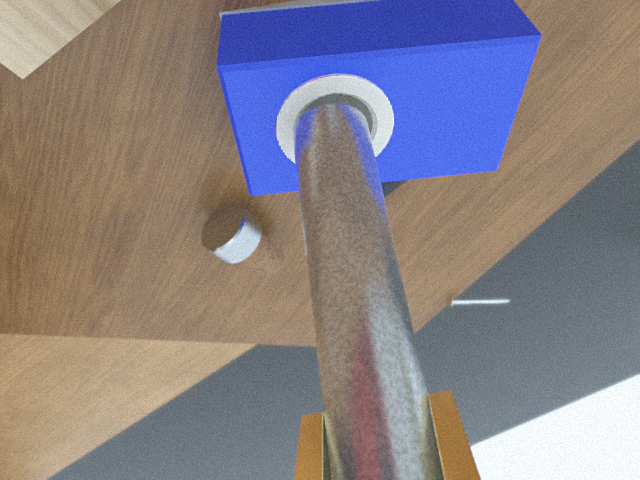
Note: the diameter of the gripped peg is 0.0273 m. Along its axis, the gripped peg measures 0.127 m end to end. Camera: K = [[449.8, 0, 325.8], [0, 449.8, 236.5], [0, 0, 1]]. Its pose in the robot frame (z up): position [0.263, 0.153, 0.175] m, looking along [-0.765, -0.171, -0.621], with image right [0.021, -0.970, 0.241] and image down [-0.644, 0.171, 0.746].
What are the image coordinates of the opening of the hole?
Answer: (335, 130)
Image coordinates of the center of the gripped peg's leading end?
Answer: (330, 131)
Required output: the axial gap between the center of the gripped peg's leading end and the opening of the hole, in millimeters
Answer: 3.5 mm
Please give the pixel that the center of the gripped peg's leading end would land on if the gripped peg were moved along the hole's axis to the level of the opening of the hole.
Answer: (329, 125)
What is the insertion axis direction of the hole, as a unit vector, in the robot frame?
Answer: [0.01, -0.15, -0.99]
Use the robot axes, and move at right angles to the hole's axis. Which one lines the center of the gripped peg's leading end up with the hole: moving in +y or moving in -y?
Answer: -y
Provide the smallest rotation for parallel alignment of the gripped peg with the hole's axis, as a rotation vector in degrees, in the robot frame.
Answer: [-2, 11, -2]
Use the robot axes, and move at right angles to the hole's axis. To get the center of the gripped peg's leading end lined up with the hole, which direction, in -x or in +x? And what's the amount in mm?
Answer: -x, 2.0 mm
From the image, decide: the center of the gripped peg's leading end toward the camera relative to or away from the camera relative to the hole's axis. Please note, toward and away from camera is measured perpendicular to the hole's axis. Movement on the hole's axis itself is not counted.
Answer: Toward
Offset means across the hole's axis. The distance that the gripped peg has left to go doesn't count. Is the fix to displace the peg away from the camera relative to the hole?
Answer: Yes
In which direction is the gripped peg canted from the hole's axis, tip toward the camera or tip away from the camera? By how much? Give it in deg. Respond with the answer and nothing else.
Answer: Toward, 11°
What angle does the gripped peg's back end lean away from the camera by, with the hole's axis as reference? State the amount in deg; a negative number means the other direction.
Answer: +11
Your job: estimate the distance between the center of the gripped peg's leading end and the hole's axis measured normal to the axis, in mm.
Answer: 3.1 mm
